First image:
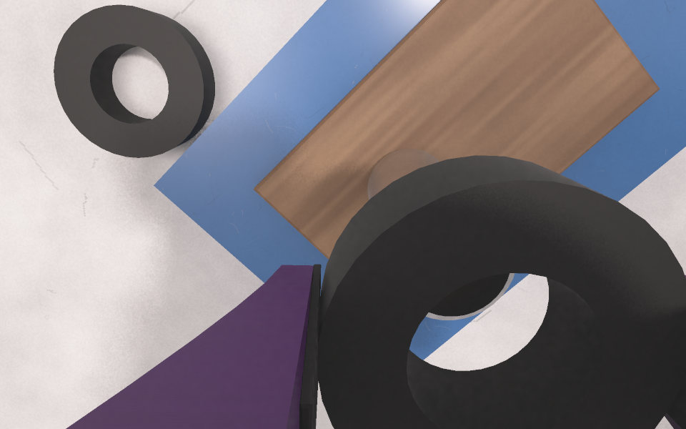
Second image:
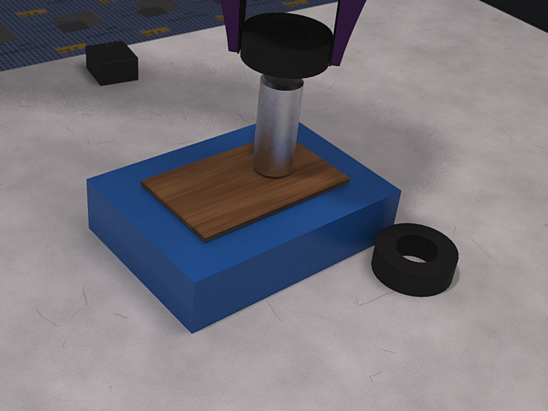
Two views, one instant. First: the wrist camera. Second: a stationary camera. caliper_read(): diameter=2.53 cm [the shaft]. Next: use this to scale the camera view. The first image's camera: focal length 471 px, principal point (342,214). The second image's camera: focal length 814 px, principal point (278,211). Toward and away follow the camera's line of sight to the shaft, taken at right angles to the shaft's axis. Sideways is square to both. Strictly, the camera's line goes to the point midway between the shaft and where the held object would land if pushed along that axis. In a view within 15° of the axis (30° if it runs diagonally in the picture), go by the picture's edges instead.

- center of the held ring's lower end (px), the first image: (470,303)
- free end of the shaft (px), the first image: (455,266)
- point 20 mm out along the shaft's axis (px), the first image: (488,320)
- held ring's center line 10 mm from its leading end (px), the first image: (488,335)
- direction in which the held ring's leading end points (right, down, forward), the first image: [-0.02, -0.30, 0.95]
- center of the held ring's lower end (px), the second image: (284,58)
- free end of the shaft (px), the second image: (282,77)
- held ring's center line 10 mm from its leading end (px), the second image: (286,42)
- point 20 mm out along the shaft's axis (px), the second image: (286,45)
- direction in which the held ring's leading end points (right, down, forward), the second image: [-0.10, 0.80, 0.59]
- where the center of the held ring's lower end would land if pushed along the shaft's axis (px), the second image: (282,75)
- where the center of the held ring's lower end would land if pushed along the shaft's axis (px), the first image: (454,276)

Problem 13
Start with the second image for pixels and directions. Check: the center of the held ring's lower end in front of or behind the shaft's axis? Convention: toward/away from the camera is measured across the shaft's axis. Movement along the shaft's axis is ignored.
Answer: behind

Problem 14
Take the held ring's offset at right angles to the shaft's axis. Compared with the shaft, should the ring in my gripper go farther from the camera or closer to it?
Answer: It should go closer to the camera.

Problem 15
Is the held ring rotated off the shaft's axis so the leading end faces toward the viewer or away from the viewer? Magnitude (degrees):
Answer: 0°
